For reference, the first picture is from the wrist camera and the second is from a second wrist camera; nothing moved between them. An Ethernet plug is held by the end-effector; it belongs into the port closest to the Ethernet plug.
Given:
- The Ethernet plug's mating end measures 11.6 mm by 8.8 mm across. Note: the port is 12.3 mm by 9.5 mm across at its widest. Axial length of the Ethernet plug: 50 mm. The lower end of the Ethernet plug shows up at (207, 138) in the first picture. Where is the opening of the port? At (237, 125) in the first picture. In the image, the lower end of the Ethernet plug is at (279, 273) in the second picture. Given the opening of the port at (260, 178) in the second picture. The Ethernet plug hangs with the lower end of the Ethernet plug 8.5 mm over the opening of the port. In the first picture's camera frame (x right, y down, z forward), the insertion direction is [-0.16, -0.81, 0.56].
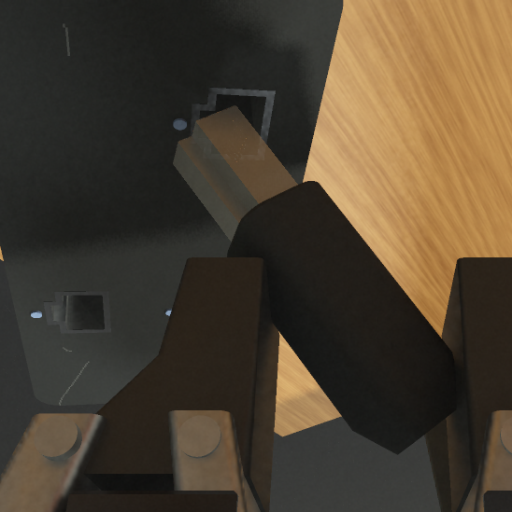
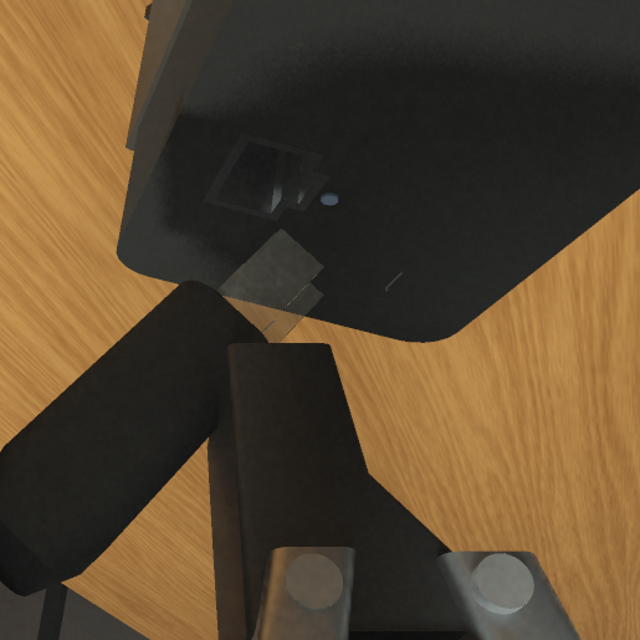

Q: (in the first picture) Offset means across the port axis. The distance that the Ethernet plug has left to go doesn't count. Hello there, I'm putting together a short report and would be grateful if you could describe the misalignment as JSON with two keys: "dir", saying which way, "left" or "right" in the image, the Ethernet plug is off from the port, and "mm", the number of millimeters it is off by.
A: {"dir": "left", "mm": 4.5}
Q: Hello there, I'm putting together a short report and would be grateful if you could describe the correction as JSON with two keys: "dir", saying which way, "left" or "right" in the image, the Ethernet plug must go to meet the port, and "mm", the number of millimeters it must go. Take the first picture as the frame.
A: {"dir": "right", "mm": 4.5}
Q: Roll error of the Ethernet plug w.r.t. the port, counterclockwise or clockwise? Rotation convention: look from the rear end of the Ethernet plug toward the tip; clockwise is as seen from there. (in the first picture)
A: Clockwise
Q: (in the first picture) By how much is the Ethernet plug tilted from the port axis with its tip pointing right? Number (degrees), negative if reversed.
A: -30
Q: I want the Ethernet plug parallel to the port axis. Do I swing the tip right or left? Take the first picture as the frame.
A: Right
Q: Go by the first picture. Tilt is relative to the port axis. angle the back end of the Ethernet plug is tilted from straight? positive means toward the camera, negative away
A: -16°
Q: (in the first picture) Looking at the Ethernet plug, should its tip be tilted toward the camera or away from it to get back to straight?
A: away
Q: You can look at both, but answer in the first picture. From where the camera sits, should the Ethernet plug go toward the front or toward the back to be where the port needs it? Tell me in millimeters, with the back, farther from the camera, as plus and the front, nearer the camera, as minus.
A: +6.2 mm
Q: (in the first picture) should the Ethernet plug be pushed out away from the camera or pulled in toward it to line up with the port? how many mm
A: pushed out away from the camera, 6.2 mm
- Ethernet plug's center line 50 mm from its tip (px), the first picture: (428, 427)
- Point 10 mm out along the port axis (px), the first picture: (242, 174)
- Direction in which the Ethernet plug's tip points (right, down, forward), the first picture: [-0.60, -0.78, 0.19]
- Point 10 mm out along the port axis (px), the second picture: (251, 252)
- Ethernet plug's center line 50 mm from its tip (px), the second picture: (4, 550)
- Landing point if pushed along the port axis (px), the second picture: (286, 214)
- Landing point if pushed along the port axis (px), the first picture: (204, 96)
